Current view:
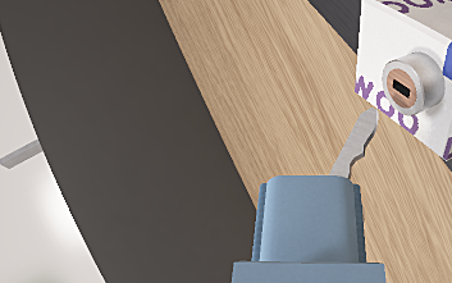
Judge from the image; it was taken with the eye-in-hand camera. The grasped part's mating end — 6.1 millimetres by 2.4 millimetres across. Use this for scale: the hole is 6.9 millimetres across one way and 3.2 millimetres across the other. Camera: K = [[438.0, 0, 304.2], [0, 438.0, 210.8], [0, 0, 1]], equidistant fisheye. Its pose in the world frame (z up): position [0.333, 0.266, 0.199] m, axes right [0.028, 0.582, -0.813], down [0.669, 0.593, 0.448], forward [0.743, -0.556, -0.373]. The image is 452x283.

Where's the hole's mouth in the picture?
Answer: (401, 88)
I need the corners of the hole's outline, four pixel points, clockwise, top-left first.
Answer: (393, 78), (410, 89), (408, 98), (392, 87)
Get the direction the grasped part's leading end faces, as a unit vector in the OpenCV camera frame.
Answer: [0.46, -0.87, 0.17]
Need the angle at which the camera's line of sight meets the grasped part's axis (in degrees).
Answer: 65°
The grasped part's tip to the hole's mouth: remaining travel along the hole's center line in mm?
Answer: 8.1 mm
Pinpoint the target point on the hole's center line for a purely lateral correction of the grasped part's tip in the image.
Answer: (380, 97)
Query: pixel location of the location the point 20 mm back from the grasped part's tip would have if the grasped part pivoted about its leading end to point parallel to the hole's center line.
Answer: (319, 136)
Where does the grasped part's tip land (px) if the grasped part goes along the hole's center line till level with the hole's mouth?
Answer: (394, 101)
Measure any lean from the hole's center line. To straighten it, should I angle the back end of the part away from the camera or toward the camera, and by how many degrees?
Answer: Toward the camera, 4 degrees
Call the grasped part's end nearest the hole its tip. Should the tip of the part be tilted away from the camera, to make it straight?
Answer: Yes
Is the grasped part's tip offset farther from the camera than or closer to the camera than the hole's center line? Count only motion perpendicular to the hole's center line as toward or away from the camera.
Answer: farther
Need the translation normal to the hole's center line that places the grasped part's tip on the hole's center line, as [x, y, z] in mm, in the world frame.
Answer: [-5.6, 1.8, 0.0]
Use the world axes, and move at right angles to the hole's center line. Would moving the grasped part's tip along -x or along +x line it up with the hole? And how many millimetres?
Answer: -x, 5.6 mm
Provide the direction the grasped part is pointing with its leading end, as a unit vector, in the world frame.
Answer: [-0.45, -0.34, -0.83]
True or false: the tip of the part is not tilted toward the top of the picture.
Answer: False
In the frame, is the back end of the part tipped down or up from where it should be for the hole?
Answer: down
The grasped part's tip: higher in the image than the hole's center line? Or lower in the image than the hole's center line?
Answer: lower
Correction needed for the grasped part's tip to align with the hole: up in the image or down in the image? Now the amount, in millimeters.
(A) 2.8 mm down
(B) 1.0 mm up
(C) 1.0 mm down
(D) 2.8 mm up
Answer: D
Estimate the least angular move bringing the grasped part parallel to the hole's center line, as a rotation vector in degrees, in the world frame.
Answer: [21, -27, 0]
